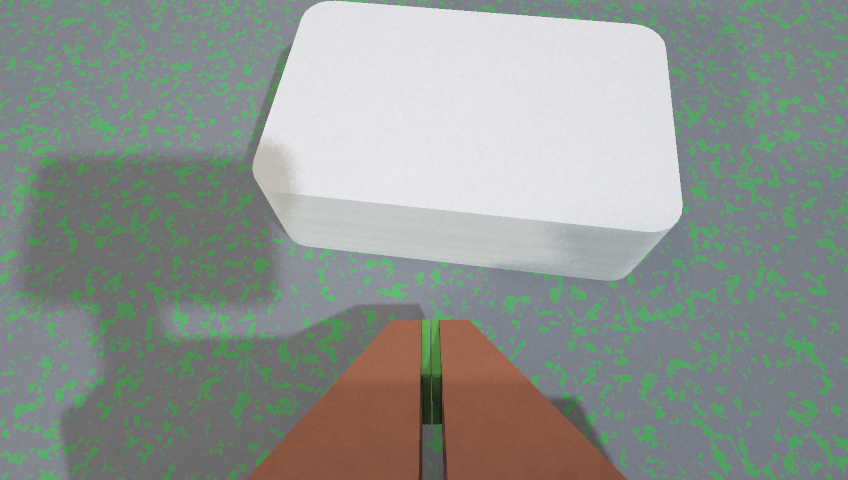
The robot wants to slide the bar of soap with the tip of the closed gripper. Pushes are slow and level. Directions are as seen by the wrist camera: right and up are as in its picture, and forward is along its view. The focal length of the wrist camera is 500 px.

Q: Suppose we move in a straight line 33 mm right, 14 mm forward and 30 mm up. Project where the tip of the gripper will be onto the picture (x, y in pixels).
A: (570, 203)

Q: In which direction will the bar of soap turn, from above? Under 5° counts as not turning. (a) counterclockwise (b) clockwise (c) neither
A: a
